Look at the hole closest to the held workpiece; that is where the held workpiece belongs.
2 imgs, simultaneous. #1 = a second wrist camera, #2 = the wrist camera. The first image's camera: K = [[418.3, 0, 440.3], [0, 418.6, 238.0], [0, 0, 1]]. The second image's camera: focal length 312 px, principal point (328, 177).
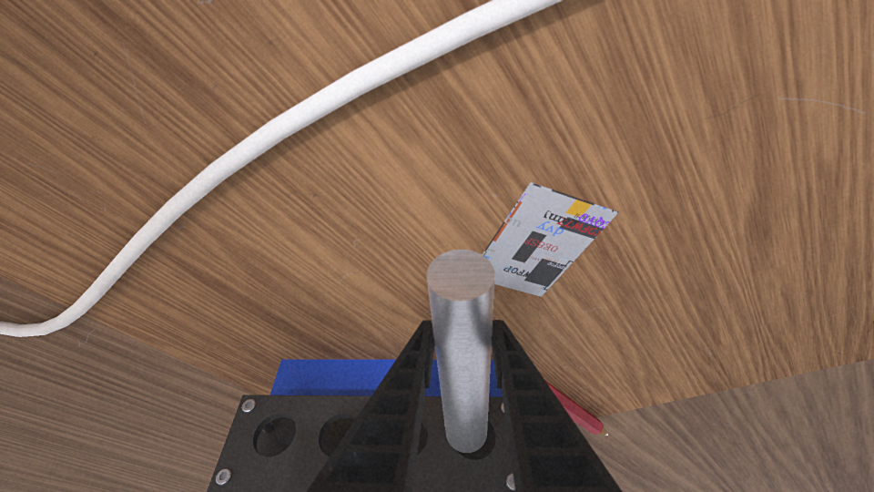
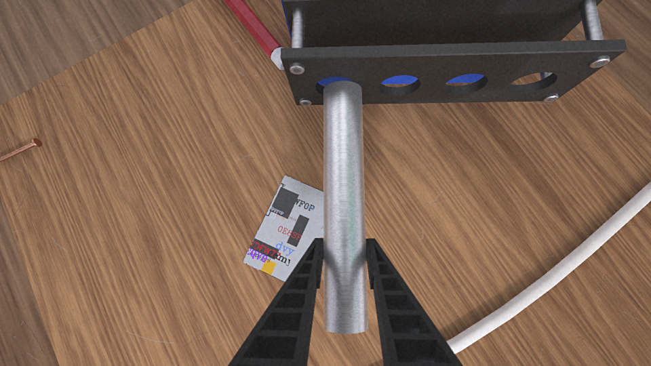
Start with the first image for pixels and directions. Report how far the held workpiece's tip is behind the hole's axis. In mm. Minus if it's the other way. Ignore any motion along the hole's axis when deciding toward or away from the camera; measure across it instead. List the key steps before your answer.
The first image: tip at (466, 431), hole at (474, 436)
The second image: tip at (342, 90), hole at (335, 87)
Let g be the gap along the axis, d the offset away from the first image's camera, and s the offset to the right in the first image
s ≈ -3.2 mm
In the first image it looks 1.9 mm out along the axis: 0.34 g + 0.94 d + 0.02 s = 1.9
In the second image it looks 1.3 mm out along the axis: 0.87 g + 0.49 d = 1.3
Solving: g = 0.4 mm, d = 1.9 mm
Answer: 1.9
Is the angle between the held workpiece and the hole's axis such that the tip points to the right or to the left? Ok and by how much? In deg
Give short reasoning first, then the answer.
Tip at (466, 431)
50 mm back along its center line: (464, 370)
If it were straight, that would be at (465, 373)
The difference has a component of 1.5 px to the left
At about 3.03 px/mm, that's 1.5 / 3.03 = 0.5 mm
Its back end leans asin(0.5 / 50) = 1° that way, so its tip points to the right
Answer: 1 degree right
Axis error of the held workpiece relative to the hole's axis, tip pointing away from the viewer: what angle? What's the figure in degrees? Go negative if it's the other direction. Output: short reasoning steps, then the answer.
If it were straight, the held workpiece would be seen about 20° from end-on
It's seen about 21° from end-on
Its back end leans 21 - 20 = 1° away from the viewer, so its tip points toward the viewer
Answer: -1
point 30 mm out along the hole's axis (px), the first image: (474, 405)
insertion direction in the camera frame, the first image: [0.05, 0.71, 0.71]
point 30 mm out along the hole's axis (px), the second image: (335, 152)
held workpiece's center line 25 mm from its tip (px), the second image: (343, 143)
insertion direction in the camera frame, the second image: [0.01, -0.97, 0.22]
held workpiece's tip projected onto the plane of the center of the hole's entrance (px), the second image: (342, 89)
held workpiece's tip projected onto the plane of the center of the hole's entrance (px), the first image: (466, 431)
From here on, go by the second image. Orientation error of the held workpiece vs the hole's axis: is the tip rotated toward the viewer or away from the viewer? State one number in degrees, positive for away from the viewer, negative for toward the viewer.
-1
